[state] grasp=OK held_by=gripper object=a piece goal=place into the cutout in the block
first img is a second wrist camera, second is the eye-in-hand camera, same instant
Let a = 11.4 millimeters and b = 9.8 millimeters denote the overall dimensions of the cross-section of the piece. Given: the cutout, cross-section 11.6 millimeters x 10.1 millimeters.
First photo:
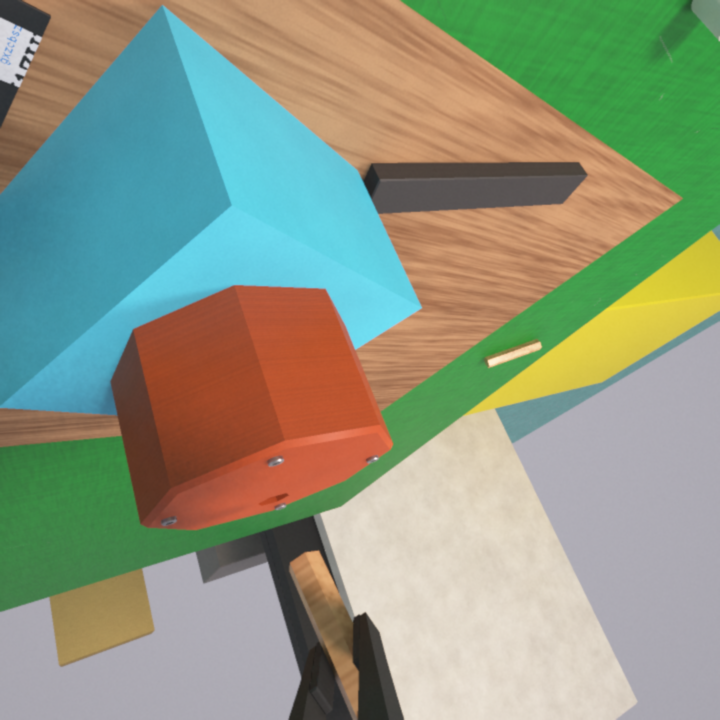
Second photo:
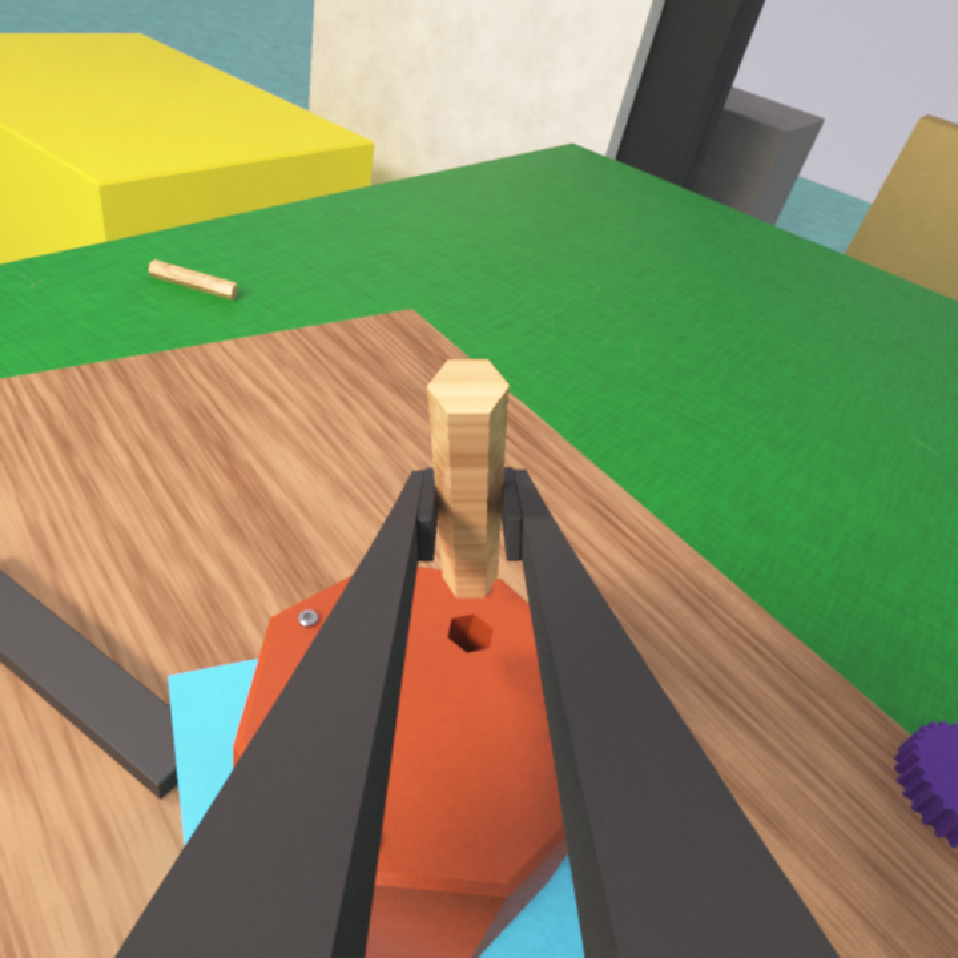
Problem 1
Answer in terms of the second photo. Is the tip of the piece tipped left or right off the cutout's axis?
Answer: right
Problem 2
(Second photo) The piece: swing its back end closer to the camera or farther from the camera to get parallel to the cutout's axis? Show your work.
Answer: If it were straight, the piece would be seen about 44° from end-on
It's seen about 27° from end-on
Its back end leans 44 - 27 = 17° closer to the camera, so its tip points farther from the camera
Final answer: farther
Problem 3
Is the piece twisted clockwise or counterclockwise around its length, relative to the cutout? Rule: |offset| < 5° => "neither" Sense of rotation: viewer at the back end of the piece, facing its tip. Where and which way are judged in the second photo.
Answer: clockwise
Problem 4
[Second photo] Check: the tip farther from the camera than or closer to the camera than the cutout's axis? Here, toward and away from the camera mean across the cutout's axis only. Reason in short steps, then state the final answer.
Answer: The second photo: tip at [470, 576], cutout at [470, 633]
The first photo: tip at [304, 560], cutout at [273, 499]
Let g be the gap along the axis, d the offset away from the second photo's camera, and s the offset to the right in the second photo
s ≈ -3.7 mm
In the second photo it looks 10.8 mm out along the axis: 0.63 g + 0.77 d + 0.01 s = 10.8
In the first photo it looks 21.2 mm out along the axis: 0.98 g + 0.18 d + 0.01 s = 21.2
Solving: g = 22.5 mm, d = -4.3 mm
Final answer: closer
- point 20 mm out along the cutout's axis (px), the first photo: [291, 558]
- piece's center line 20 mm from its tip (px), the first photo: [330, 620]
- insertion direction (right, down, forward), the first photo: [-0.35, -0.87, 0.35]
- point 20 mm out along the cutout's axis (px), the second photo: [489, 575]
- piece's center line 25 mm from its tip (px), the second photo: [469, 511]
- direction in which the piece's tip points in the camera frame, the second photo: [0.00, 0.56, 0.83]
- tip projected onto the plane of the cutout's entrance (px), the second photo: [450, 642]
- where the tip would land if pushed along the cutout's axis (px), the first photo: [283, 493]
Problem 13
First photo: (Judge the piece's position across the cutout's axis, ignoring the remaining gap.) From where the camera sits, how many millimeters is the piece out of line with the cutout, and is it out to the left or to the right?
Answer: 3.4 mm, to the right
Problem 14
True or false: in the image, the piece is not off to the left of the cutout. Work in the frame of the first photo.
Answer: True
